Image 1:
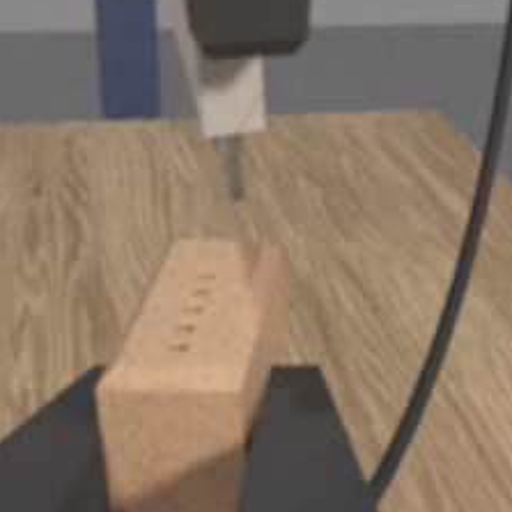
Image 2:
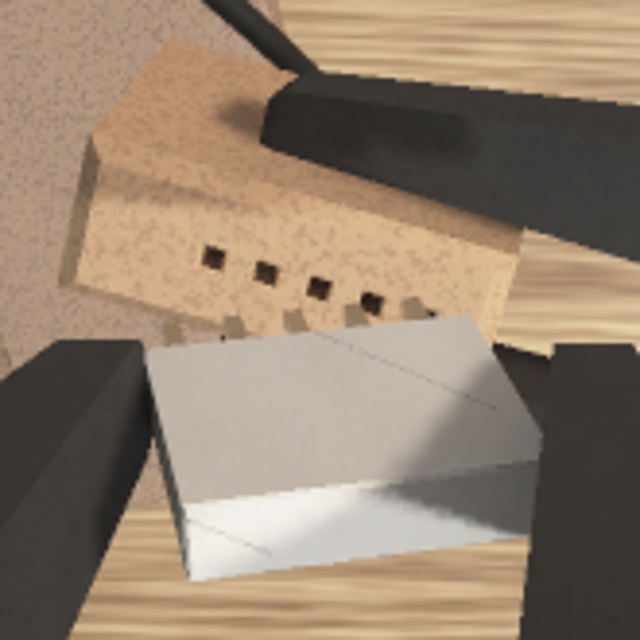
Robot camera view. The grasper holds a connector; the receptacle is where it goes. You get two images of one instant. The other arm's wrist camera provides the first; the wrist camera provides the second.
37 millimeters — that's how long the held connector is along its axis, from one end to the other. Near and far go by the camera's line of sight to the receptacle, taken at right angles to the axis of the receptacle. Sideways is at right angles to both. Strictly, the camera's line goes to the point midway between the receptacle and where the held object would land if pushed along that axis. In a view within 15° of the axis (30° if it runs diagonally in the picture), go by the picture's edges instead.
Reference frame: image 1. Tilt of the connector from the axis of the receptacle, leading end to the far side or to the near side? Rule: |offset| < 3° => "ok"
Far side
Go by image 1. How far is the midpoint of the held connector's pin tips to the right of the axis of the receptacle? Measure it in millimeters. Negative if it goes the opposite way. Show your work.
Leading end at [220, 143], receptacle at [192, 307]
Gap along the axis ≈ 20.1 mm
Pushed straight in, it lands at [231, 306]
Its miss has a component of 39.2 px right
Scale that way ≈ 8.41 px/mm
Offset = 39.2 / 8.41 = 4.7 mm
Final answer: 4.7
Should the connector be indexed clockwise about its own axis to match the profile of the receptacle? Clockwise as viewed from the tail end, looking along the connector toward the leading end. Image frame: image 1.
Yes
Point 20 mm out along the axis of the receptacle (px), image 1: [178, 145]
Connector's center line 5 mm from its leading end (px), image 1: [217, 105]
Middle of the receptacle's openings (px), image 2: [317, 289]
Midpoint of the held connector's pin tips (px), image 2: [292, 317]
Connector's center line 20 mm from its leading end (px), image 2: [333, 419]
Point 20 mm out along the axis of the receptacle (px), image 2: [285, 368]
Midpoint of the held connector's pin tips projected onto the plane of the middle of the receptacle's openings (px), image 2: [324, 242]
